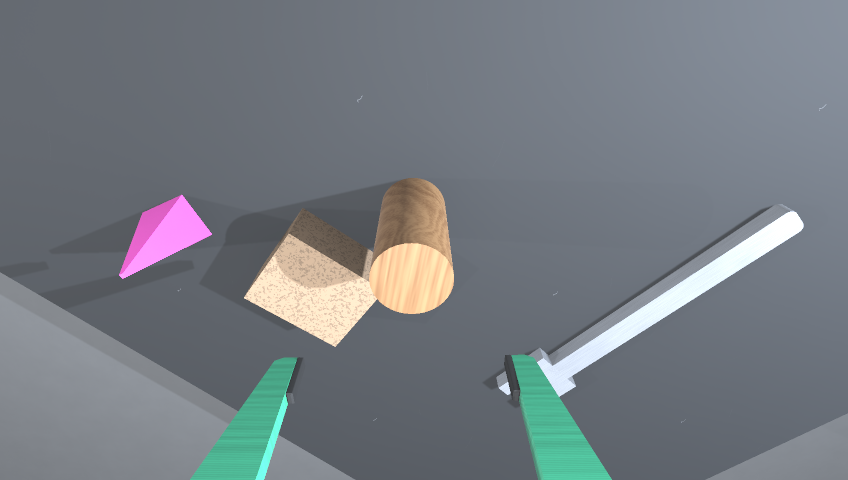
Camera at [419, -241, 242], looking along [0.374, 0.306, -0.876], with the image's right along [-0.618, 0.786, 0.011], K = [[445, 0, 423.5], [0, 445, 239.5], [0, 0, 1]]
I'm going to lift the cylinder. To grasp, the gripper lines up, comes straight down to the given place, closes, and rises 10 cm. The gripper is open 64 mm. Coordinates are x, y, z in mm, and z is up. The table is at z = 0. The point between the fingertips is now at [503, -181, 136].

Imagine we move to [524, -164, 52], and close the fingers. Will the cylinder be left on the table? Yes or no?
Yes

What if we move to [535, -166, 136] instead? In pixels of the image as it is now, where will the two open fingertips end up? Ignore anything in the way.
[295, 433] and [474, 431]

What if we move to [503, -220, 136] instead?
[190, 301] and [408, 299]
